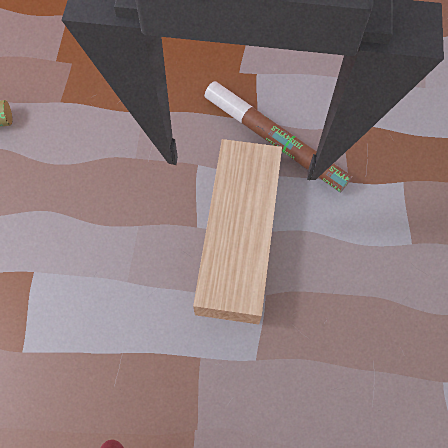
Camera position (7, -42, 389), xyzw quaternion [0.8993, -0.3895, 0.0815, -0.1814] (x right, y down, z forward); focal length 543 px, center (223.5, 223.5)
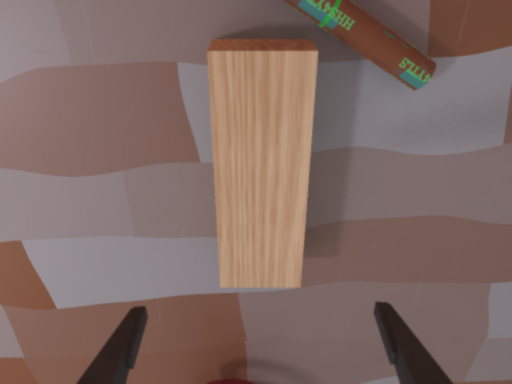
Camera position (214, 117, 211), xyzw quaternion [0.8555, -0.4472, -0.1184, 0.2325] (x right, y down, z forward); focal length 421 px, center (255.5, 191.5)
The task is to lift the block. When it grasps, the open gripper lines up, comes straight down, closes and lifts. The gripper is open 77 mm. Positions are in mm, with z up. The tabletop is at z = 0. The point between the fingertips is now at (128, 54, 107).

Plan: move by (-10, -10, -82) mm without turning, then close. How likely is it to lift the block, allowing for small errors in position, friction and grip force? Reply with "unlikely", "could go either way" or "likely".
could go either way

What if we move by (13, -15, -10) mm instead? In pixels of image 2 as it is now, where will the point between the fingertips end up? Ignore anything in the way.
(316, 283)

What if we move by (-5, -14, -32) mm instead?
(280, 274)

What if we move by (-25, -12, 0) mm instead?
(247, 361)

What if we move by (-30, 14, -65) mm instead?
(199, 234)
